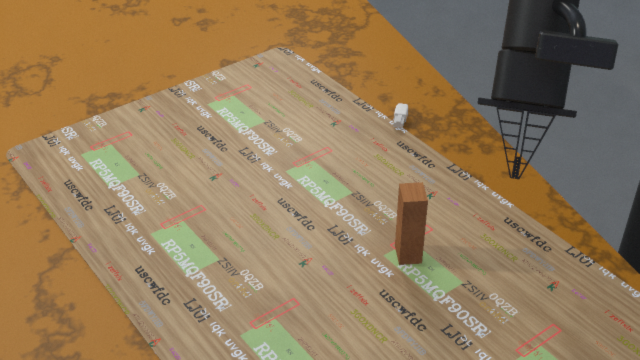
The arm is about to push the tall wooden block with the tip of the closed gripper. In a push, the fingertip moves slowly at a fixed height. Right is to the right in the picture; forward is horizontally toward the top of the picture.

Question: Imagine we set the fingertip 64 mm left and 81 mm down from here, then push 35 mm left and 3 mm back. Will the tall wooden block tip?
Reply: No.
